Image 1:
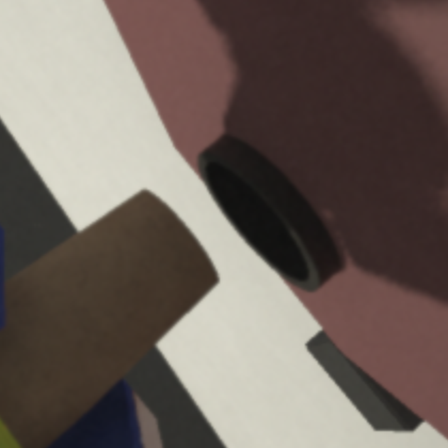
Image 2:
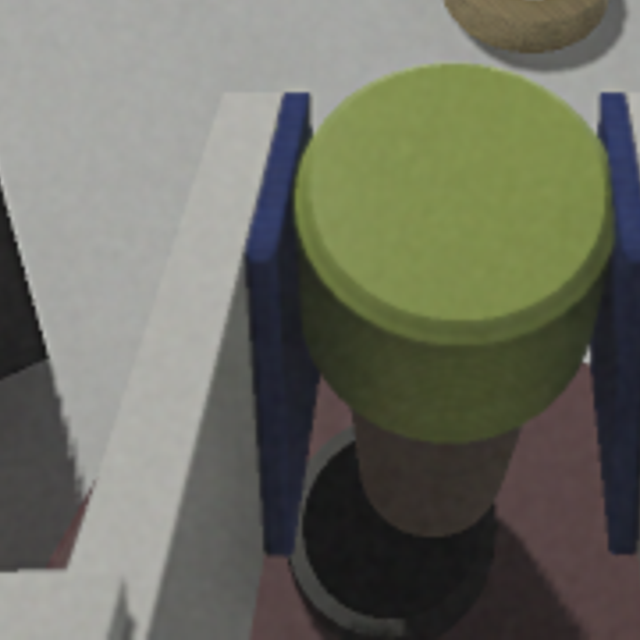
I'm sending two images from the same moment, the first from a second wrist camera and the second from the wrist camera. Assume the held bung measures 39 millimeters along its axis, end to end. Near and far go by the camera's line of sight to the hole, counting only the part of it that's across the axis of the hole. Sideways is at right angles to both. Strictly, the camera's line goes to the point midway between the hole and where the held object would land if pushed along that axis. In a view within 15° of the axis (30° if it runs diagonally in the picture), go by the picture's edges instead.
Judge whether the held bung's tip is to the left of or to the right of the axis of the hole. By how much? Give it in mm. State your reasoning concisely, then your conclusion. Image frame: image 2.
Leading end at (432,459), hole at (392,520)
Gap along the axis ≈ 7.0 mm
Pushed straight in, it lands at (429,496)
Its miss has a component of 34.7 px to the right
Scale that way ≈ 11.83 px/mm
Offset = 34.7 / 11.83 = 2.9 mm
=> 2.9 mm right
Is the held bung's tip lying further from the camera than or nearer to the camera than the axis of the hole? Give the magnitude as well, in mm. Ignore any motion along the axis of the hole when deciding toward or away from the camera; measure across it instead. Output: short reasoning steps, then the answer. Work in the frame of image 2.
Image 2: leading end at (432,459), hole at (392,520)
Image 1: leading end at (179,236), hole at (255,221)
Let g be the gap along the axis, d the offset away from image 2's camera, and s the offset to the right in image 2
s ≈ 2.9 mm
In image 2 it looks 4.5 mm out along the axis: 0.37 g + 0.93 d - 0.03 s = 4.5
In image 1 it looks 6.8 mm out along the axis: 0.96 g + 0.22 d - 0.14 s = 6.8
Solving: g = 7.0 mm, d = 2.1 mm
=> 2.1 mm further
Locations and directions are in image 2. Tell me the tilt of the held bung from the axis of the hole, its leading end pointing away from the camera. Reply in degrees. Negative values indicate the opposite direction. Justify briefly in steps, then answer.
If it were straight, the held bung would be seen about 24° from end-on
It's seen about 24° from end-on
Its rear end leans 24 - 24 = 0°
=> 0
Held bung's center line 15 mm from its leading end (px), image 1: (63,329)
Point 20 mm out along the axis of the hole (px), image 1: (102,346)
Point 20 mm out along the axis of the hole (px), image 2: (398,408)
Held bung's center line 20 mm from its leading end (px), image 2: (444,336)
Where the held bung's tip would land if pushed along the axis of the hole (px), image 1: (231,194)
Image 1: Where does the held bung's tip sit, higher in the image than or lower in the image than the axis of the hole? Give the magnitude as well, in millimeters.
3.6 mm higher
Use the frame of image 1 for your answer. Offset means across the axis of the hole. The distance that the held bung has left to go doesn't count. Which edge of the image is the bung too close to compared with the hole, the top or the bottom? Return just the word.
top
